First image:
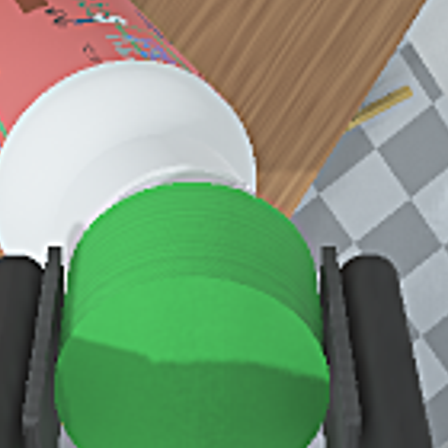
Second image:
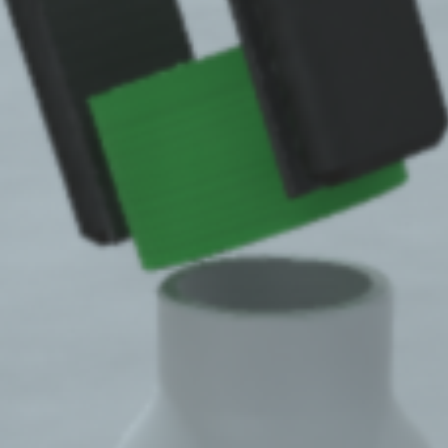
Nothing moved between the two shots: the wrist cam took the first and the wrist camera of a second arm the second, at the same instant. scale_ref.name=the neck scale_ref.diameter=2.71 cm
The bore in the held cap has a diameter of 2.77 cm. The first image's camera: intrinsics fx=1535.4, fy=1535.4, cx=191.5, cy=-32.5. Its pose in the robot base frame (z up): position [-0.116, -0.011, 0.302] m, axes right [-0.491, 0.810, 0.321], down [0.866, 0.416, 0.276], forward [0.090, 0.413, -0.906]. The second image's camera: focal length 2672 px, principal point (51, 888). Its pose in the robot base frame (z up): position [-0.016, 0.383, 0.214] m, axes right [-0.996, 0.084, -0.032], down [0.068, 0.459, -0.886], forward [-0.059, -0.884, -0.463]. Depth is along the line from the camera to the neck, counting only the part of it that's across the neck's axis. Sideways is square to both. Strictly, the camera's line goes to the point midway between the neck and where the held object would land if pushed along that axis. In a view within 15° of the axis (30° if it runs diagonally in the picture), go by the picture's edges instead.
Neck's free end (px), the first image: (176, 264)
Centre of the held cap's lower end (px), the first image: (191, 287)
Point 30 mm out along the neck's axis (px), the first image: (260, 385)
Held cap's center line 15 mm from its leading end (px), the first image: (191, 365)
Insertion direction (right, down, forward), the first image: [-0.32, -0.28, 0.91]
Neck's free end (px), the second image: (274, 283)
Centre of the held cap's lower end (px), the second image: (275, 225)
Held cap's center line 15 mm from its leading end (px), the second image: (235, 92)
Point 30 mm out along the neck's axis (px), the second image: (276, 7)
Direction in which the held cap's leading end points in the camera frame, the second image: [0.32, 0.91, 0.27]
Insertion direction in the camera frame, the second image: [0.03, 0.89, 0.46]
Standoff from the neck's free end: 7 mm
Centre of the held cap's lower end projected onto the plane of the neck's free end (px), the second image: (274, 283)
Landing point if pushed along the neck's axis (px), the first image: (175, 263)
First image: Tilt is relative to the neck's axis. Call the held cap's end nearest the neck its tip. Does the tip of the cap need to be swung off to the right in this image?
No.
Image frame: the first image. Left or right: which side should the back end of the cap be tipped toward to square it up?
Right
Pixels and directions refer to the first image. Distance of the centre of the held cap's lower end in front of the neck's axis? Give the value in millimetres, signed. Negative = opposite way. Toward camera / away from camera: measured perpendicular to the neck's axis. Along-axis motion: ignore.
0
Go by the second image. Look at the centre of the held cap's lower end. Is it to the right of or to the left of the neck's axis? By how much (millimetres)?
0 mm
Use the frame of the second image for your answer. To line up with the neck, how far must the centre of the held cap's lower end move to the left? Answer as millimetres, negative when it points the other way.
0
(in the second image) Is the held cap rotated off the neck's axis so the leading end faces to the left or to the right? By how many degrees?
Right, 17.6°
